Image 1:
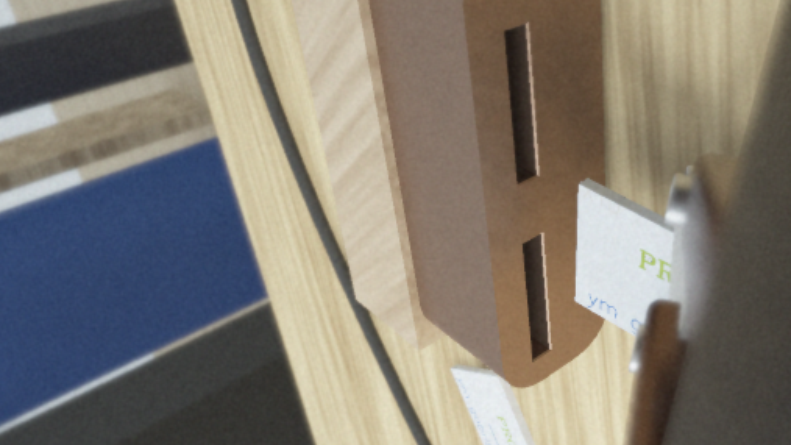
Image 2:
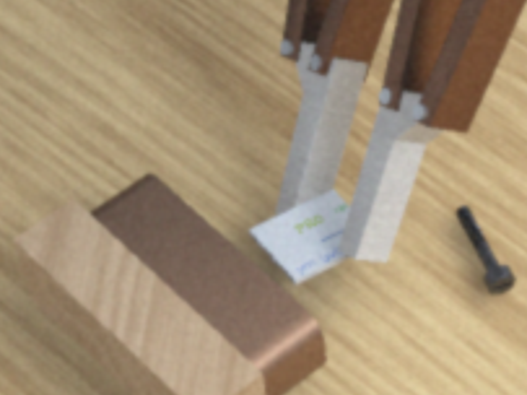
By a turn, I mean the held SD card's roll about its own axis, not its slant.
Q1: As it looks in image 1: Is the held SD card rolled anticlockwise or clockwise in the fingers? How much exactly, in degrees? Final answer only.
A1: Anticlockwise, 19 deg
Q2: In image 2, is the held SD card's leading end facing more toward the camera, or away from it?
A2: Toward
